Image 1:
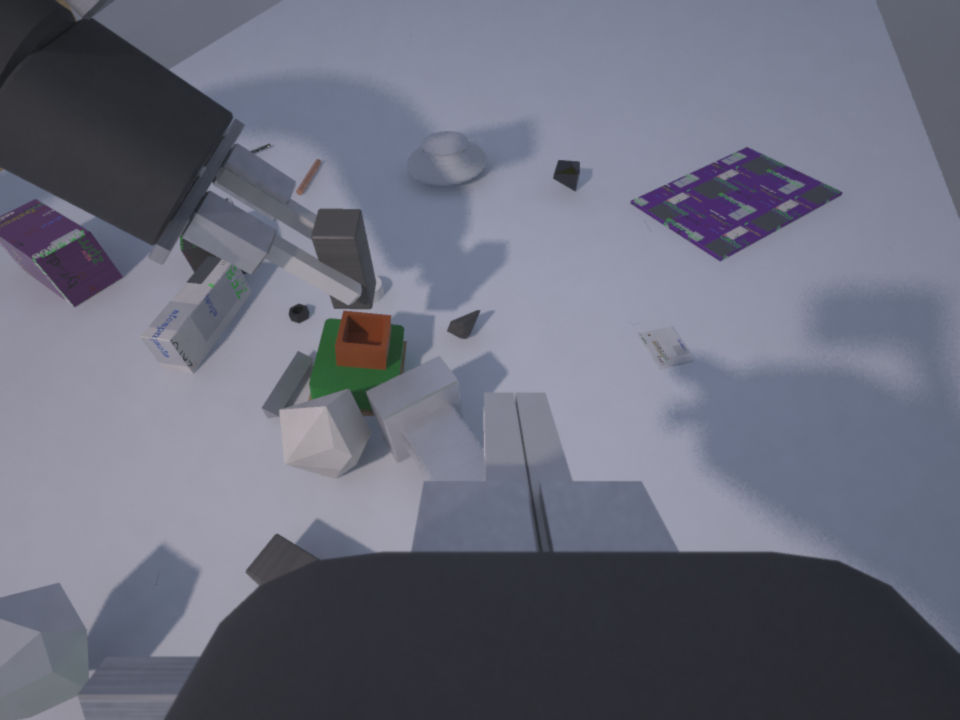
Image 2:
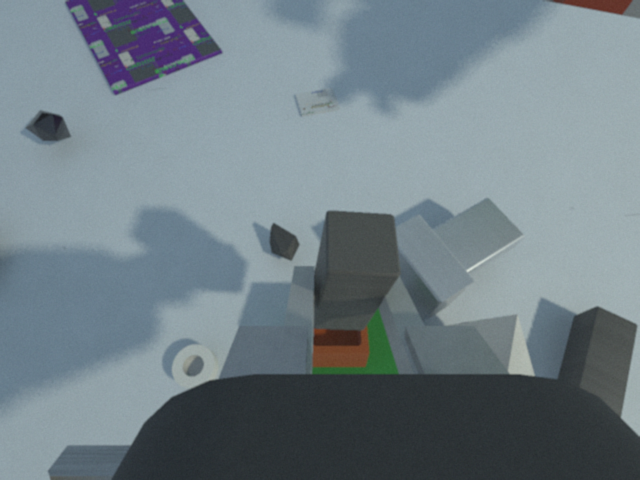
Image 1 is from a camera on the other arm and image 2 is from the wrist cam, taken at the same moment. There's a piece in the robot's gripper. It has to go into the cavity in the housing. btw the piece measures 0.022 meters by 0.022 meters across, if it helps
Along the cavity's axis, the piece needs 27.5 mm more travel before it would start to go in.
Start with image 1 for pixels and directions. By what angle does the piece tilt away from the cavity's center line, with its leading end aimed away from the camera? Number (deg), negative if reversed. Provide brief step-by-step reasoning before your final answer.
Leading end at (355, 295)
50 mm back along its center line: (338, 228)
If it were straight, that would be at (353, 223)
The difference has a component of 4.6 px toward the camera
At about 1.2 px/mm, that's 4.6 / 1.2 = 3.8 mm
Its back end leans asin(3.8 / 50) = 4° that way, so its leading end points away from the camera
Answer: 4
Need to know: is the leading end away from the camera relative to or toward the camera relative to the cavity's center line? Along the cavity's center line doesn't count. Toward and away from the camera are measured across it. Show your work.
Image 1: leading end at (355, 295), cavity at (364, 329)
Image 2: leading end at (337, 304), cavity at (336, 323)
Let g be the gap along the axis, d the offset away from image 1's camera, and s the offset to the right in image 1
s ≈ -4.6 mm
In image 1 it looks 19.8 mm out along the axis: 0.69 g + 0.73 d + 0.01 s = 19.8
In image 2 it looks -0.1 mm across the axis (right is positive): -0.97 d - 0.25 s = -0.1
Solving: g = 27.4 mm, d = 1.3 mm
Answer: away
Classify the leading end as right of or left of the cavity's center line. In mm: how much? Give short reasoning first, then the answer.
Leading end at (355, 295), cavity at (364, 329)
Gap along the axis ≈ 27.5 mm
Pushed straight in, it lands at (356, 328)
Its miss has a component of 7.6 px left
Scale that way ≈ 1.67 px/mm
Offset = 7.6 / 1.67 = 4.6 mm
Answer: left, 4.6 mm
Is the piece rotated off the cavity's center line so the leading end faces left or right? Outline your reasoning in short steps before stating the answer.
Leading end at (355, 295)
50 mm back along its center line: (338, 228)
If it were straight, that would be at (353, 223)
The difference has a component of 15.2 px left
At about 2.04 px/mm, that's 15.2 / 2.04 = 7.5 mm
Its back end leans asin(7.5 / 50) = 9° that way, so its leading end points right
Answer: right
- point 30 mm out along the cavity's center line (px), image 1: (363, 293)
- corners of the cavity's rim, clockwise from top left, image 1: (347, 314), (385, 318), (381, 345), (341, 342)
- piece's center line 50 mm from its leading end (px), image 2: (360, 247)
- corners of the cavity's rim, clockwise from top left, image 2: (312, 301), (358, 301), (361, 346), (312, 346)
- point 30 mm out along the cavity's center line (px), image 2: (338, 292)
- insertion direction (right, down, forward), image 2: [0.00, 0.62, 0.78]
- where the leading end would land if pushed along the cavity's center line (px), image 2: (335, 332)
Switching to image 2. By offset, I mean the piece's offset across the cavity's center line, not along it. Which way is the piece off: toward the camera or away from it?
Toward the camera, 4.7 mm.
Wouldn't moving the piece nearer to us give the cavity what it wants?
No
